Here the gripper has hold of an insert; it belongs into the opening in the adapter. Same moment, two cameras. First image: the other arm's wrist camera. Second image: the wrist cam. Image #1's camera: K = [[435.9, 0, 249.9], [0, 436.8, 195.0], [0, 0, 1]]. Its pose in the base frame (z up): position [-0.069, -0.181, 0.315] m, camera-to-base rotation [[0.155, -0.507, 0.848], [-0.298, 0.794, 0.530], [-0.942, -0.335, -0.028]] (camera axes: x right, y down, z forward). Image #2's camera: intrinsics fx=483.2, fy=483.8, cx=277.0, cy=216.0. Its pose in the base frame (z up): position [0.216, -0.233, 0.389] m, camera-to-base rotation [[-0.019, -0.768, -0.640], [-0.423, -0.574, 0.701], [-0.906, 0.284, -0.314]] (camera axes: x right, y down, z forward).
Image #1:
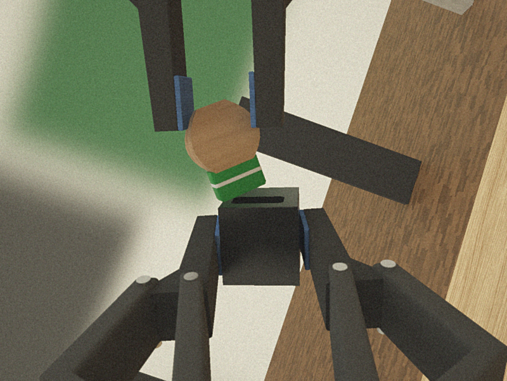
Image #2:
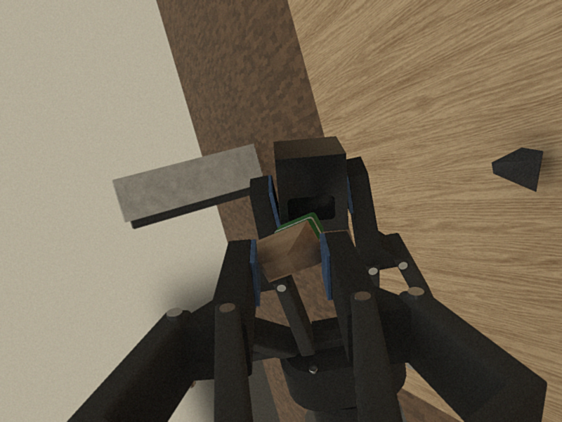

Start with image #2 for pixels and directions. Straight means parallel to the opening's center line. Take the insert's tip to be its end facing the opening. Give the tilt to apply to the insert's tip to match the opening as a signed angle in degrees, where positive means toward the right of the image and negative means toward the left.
-18°

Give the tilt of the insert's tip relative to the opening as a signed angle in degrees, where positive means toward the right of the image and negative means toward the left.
+18°

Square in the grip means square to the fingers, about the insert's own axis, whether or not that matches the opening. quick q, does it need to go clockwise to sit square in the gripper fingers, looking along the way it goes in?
yes

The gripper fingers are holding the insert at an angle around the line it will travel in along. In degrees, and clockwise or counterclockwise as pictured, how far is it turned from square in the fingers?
25 degrees, counterclockwise

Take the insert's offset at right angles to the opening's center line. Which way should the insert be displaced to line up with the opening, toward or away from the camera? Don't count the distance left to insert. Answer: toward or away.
toward

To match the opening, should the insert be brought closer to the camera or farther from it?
Closer

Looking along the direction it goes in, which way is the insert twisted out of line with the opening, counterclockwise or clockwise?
It's twisted 25° counterclockwise out of line.

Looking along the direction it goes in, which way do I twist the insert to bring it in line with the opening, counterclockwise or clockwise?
Twist it 25° clockwise.
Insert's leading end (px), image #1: (242, 191)
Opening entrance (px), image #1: (258, 199)
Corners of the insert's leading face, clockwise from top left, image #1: (218, 199), (259, 182), (266, 183), (223, 202)
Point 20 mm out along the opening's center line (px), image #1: (255, 150)
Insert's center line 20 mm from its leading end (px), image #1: (223, 143)
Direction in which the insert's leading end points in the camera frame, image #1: [0.35, 0.92, 0.19]
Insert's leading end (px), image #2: (301, 227)
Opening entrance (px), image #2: (311, 209)
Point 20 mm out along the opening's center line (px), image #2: (315, 227)
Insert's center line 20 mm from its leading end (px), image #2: (289, 248)
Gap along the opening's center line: 4.9 mm
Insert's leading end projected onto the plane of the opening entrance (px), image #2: (300, 223)
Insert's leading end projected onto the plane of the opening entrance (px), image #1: (242, 204)
